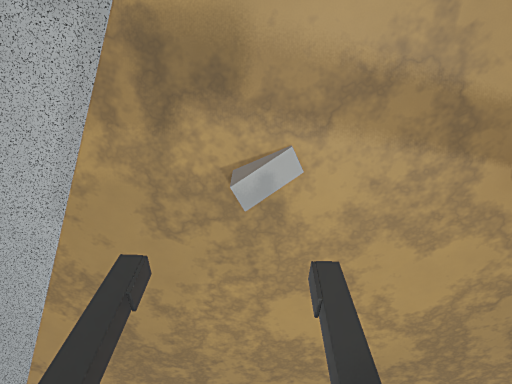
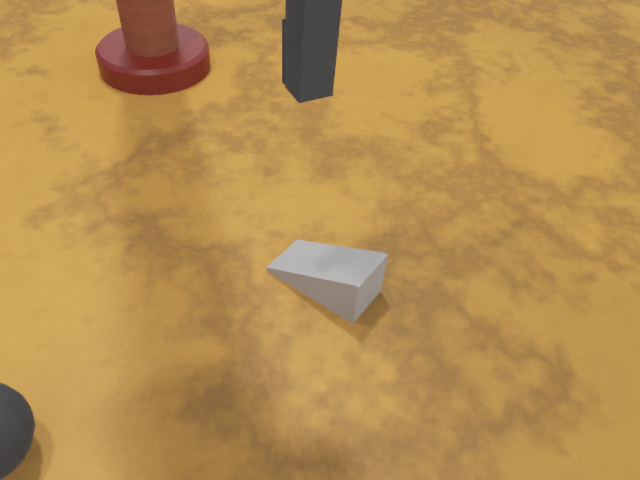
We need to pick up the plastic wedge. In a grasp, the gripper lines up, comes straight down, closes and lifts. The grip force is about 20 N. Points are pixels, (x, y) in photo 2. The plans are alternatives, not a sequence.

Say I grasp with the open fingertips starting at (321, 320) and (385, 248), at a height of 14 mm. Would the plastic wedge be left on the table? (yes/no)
no

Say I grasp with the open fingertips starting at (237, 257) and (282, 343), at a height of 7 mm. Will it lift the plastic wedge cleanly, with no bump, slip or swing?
No.

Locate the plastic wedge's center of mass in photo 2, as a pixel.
(336, 275)

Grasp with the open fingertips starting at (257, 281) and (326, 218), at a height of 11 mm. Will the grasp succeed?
No

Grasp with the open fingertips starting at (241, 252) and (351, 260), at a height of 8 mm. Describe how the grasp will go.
A finger hits the plastic wedge on the way in.

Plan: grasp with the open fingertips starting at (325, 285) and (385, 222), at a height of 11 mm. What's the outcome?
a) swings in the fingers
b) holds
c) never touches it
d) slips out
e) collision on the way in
e

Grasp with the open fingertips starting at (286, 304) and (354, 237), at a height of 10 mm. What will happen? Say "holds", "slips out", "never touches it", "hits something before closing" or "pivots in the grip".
holds

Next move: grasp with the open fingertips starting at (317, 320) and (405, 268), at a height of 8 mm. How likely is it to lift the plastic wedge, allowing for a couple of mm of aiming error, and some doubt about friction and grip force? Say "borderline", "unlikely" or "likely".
likely

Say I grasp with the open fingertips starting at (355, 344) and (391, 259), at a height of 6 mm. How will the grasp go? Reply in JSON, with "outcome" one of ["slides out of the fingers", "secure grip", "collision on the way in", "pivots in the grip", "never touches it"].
{"outcome": "slides out of the fingers"}

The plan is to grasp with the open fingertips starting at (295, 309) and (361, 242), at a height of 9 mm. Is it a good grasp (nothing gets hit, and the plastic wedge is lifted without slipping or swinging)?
Yes
